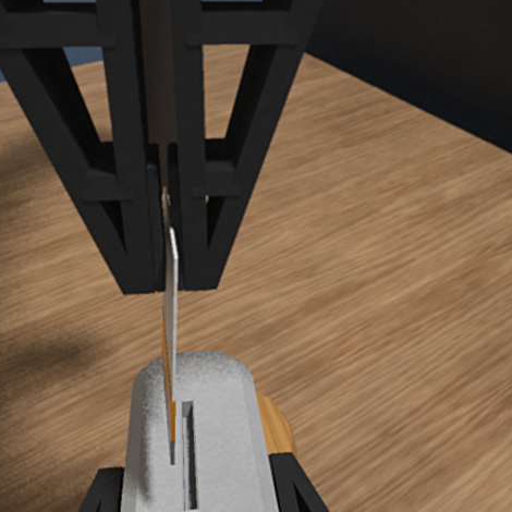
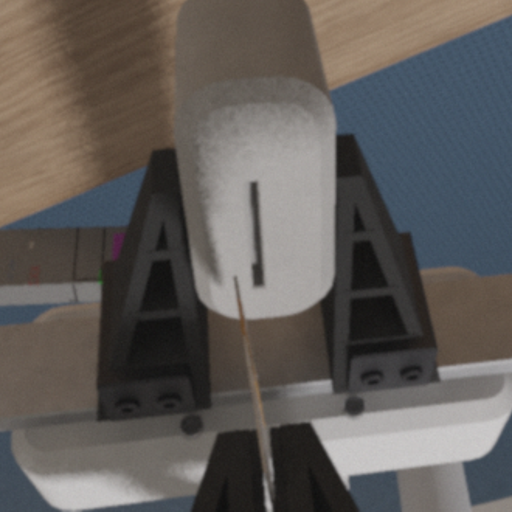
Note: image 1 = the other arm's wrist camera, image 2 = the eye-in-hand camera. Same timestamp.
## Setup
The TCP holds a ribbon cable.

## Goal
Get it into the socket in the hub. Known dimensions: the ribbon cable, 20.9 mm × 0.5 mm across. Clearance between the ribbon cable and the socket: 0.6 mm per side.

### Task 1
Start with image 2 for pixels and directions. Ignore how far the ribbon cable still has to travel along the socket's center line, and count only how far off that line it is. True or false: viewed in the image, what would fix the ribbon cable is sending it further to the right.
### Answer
True
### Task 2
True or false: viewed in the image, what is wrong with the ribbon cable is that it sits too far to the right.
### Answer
False
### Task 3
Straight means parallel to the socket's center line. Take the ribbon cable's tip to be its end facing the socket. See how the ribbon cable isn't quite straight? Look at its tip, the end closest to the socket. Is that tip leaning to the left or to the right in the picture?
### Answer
Left
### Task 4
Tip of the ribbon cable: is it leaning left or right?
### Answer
Left.
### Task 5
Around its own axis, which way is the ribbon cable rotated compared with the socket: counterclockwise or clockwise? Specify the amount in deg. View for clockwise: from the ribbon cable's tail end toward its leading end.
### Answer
4° counterclockwise
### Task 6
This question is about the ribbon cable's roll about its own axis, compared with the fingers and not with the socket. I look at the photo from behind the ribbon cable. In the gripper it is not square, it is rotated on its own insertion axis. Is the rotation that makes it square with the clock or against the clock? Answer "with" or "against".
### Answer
with
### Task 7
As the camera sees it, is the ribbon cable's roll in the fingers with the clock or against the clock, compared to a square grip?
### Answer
against the clock
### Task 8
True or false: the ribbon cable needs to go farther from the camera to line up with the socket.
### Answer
False
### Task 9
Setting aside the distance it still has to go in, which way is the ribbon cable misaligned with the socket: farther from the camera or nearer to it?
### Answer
Farther
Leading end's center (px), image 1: (167, 406)
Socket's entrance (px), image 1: (188, 448)
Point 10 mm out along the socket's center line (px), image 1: (185, 397)
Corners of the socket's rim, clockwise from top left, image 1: (181, 400), (192, 399), (197, 507), (184, 508)
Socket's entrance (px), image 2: (255, 238)
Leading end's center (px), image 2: (244, 324)
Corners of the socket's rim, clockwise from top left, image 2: (244, 183), (257, 182), (264, 286), (253, 288)
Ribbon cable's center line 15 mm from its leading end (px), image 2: (259, 417)
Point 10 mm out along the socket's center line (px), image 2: (259, 288)
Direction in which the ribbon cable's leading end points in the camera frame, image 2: [-0.20, -0.61, 0.76]
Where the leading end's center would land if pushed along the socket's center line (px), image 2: (240, 260)
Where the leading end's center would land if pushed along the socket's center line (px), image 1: (172, 472)
